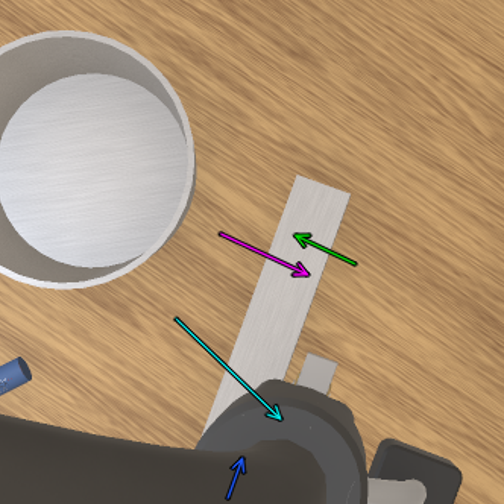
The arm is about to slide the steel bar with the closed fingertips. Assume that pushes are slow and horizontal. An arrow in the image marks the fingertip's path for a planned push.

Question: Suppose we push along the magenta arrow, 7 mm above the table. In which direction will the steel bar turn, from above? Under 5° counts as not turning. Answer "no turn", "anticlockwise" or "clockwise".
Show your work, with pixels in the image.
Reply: The push goes from (220, 233) to (307, 274).
In the image, it goes mostly right.
The center of mass is at (274, 321).
The push's line passes above the center of mass.
Pushing right, above the center of mass, turns it clockwise.
Answer: clockwise
